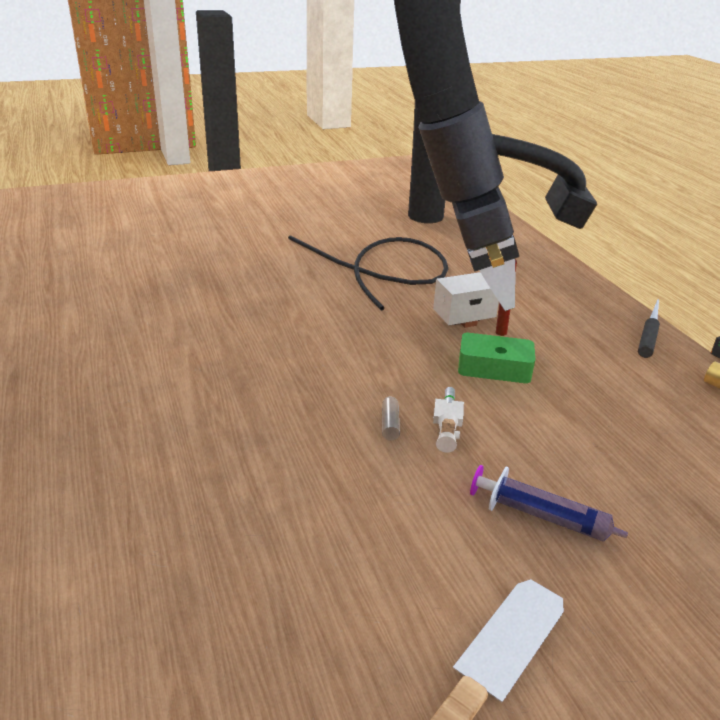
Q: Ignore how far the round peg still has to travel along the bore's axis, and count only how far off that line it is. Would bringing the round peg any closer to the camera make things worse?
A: No
